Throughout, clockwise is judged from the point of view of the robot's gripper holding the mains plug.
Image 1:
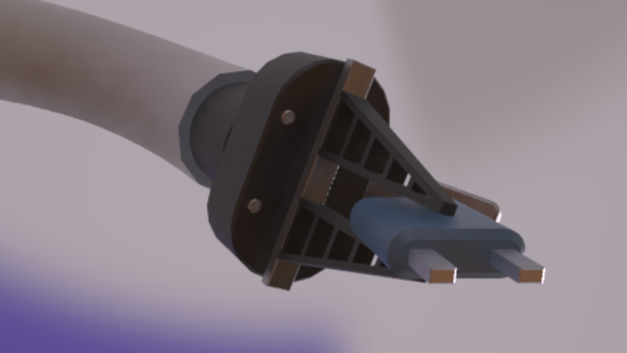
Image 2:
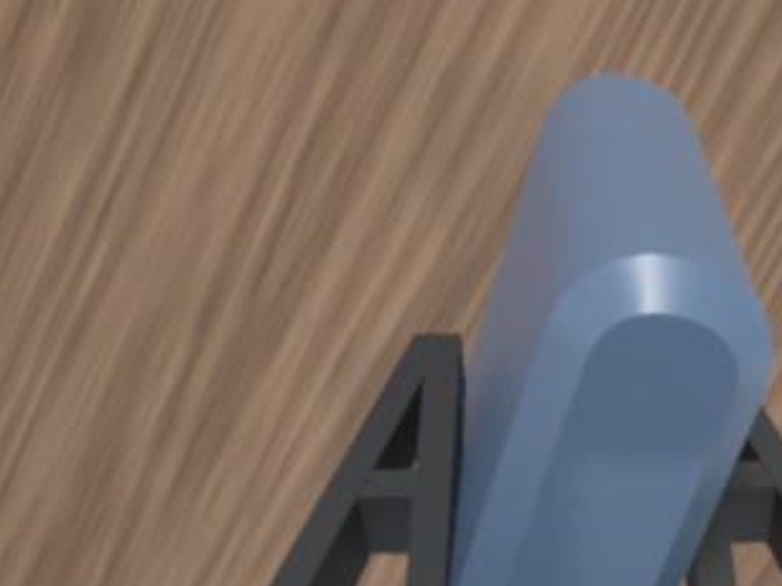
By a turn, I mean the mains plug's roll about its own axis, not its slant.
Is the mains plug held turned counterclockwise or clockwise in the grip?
clockwise
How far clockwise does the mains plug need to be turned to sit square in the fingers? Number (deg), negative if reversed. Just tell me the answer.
-18.8
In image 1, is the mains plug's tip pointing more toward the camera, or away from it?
toward
